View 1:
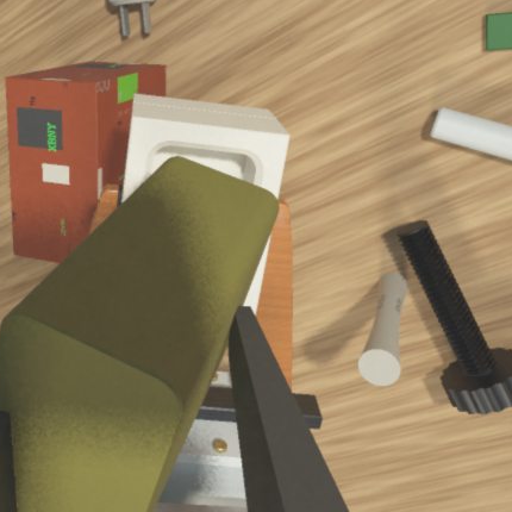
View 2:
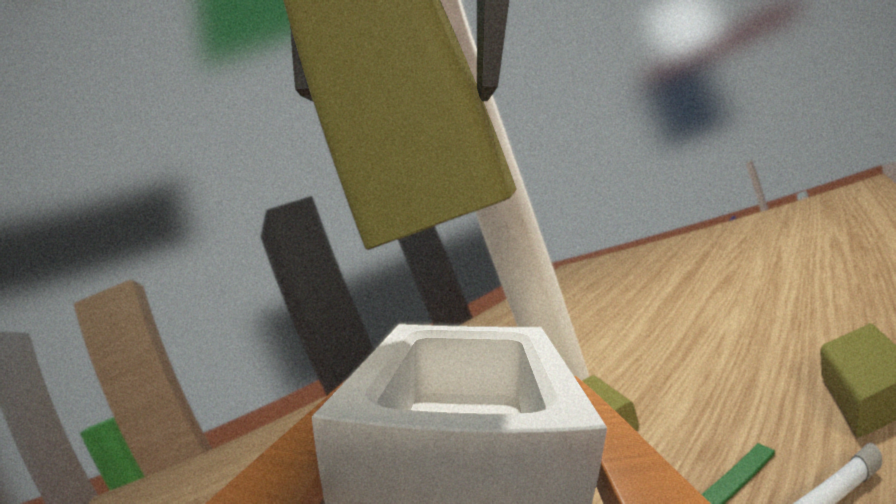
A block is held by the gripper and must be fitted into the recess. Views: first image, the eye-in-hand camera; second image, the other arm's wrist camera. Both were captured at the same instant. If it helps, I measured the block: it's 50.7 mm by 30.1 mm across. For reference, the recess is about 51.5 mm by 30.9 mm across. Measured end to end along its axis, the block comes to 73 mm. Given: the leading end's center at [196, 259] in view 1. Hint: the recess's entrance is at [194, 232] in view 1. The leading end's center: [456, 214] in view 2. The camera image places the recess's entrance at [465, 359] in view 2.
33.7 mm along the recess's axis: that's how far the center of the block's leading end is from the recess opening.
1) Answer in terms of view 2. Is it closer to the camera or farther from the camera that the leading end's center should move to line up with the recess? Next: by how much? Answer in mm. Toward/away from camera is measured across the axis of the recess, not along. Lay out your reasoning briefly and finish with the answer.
View 2: leading end at [456, 214], recess at [465, 359]
View 1: leading end at [196, 259], recess at [194, 232]
Let g be the gap along the axis, d the offset away from view 2's camera, and s the offset to the right in view 2
s ≈ -2.7 mm
In view 2 it looks 34.0 mm out along the axis: 0.95 g + 0.32 d + 0.01 s = 34.0
In view 1 it looks 6.7 mm out along the axis: 0.39 g - 0.89 d + 0.24 s = 6.7
Solving: g = 33.6 mm, d = 6.5 mm
Answer: 6.5 mm closer
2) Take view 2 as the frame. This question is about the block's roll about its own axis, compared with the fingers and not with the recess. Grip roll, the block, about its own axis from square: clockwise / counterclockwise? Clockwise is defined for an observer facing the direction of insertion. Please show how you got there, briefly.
Across its leading end, its midline runs from [402, 233] to [513, 193]
Square in the fingers, that would run from [398, 235] to [512, 193]
So it's rolled about 14° clockwise
Answer: Clockwise
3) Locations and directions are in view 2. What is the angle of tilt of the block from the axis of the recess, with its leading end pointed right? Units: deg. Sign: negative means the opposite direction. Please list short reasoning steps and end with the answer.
Leading end at [456, 214]
50 mm back along its center line: [387, 33]
If it were straight, that would be at [457, 29]
The difference has a component of 67.8 px left
At about 3.83 px/mm, that's 67.8 / 3.83 = 17.7 mm
Its tail end leans asin(17.7 / 50) = 21° that way, so its leading end points right
Answer: 21
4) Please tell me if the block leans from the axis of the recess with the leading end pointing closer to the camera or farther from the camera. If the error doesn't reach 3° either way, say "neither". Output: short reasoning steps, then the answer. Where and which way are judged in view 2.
If it were straight, the block would be seen about 93° from end-on
It's seen about 88° from end-on
Its tail end leans 93 - 88 = 5° closer to the camera, so its leading end points farther from the camera
Answer: Farther
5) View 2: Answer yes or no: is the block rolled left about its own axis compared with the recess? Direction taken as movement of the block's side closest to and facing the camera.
Yes
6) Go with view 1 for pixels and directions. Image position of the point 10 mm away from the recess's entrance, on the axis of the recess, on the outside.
[197, 245]
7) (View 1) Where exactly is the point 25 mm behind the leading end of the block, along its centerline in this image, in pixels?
[162, 309]
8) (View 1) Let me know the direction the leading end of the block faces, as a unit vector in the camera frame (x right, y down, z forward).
[0.37, -0.34, 0.86]
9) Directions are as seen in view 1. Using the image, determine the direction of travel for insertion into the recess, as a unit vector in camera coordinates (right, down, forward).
[0.02, -0.30, 0.95]
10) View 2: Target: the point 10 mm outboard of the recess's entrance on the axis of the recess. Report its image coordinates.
[466, 317]
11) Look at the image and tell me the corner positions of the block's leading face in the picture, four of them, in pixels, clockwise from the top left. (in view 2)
[360, 253], [427, 222], [516, 190], [509, 199]
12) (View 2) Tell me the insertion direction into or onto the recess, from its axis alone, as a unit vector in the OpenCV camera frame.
[-0.01, 1.00, 0.03]
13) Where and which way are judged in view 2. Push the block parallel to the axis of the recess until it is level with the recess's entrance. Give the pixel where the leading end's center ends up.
[454, 351]
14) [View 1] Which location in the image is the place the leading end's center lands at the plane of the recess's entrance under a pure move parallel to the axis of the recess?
[188, 212]
